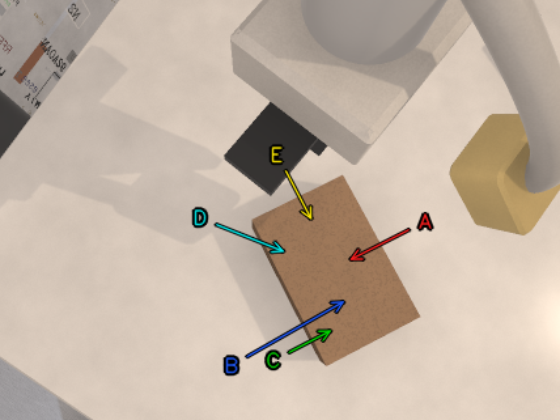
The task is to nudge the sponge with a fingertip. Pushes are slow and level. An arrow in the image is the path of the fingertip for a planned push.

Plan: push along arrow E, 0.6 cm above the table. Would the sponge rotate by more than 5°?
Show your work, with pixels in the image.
The push goes from [285, 170] to [310, 218].
In the image, it goes mostly down.
The center of mass is at [331, 269].
The push's line passes through the center of mass.
Pushing down, through the center of mass, slides it with almost no turn.
Answer: No.
